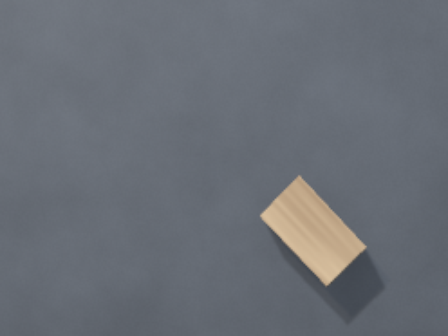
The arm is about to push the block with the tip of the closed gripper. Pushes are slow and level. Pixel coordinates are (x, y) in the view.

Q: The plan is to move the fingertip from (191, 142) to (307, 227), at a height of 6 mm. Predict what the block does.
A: It slides along with almost no turn.
